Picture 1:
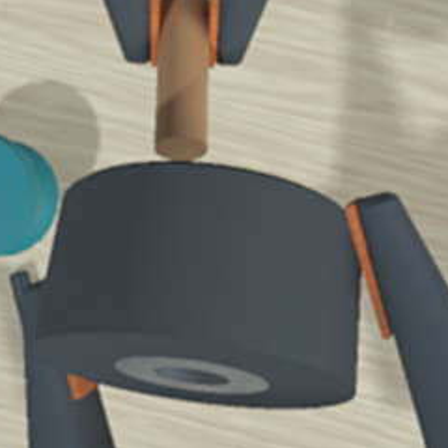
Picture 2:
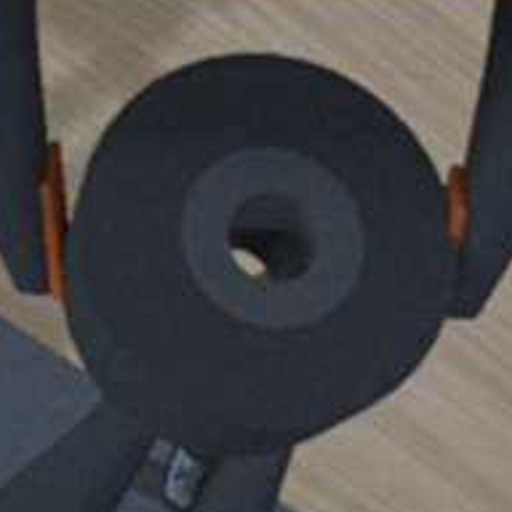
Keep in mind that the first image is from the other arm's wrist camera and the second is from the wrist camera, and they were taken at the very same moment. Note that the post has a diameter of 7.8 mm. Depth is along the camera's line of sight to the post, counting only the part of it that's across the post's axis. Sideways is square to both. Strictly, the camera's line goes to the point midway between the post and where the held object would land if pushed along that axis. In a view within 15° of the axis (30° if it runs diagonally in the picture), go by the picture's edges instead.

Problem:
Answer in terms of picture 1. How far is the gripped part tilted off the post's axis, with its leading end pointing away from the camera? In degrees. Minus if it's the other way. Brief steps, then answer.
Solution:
Leading end at (210, 222)
10 mm back along its center line: (201, 297)
If it were straight, that would be at (210, 297)
The difference has a component of 0.4 px farther from the camera
At about 2.31 px/mm, that's 0.4 / 2.31 = 0.2 mm
Its back end leans asin(0.2 / 10) = 1° that way, so its leading end points closer to the camera
Answer: -1
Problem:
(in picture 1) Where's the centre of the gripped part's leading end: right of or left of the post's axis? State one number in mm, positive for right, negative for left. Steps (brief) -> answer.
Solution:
Leading end at (210, 222), post at (180, 149)
Gap along the axis ≈ 13.6 mm
Pushed straight on, it lands at (211, 129)
Its miss has a component of 30.5 px right
Scale that way ≈ 7.12 px/mm
Offset = 30.5 / 7.12 = 4.3 mm
Answer: 4.3
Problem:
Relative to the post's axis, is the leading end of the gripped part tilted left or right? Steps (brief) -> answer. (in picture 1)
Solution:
Leading end at (210, 222)
10 mm back along its center line: (201, 297)
If it were straight, that would be at (210, 297)
The difference has a component of 9.0 px left
At about 8.03 px/mm, that's 9.0 / 8.03 = 1.1 mm
Its back end leans asin(1.1 / 10) = 6° that way, so its leading end points right
Answer: right
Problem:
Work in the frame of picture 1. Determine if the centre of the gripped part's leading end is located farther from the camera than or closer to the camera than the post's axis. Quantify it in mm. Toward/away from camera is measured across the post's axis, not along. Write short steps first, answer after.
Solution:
Picture 1: leading end at (210, 222), post at (180, 149)
Picture 2: leading end at (231, 289), post at (274, 298)
Let g be the gap along the axis, d the offset away from picture 1's camera, and s the offset to the right in picture 1
s ≈ 4.3 mm
In picture 1 it looks 9.3 mm out along the axis: 0.9 g + 0.44 d - 0.01 s = 9.3
In picture 2 it looks -1.1 mm out along the axis: 0.33 g + 0.94 d + 0.08 s = -1.1
Solving: g = 13.4 mm, d = -6.3 mm
Answer: closer, 6.3 mm
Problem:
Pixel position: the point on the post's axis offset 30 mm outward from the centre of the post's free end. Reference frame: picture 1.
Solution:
(175, 360)
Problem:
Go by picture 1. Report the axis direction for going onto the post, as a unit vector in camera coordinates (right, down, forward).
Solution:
[0.02, -0.89, 0.46]
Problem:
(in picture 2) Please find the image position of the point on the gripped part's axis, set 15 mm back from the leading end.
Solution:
(262, 250)
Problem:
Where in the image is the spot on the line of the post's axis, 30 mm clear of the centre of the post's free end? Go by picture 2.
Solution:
(315, 209)
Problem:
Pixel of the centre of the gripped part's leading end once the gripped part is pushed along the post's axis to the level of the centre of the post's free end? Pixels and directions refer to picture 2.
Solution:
(220, 323)
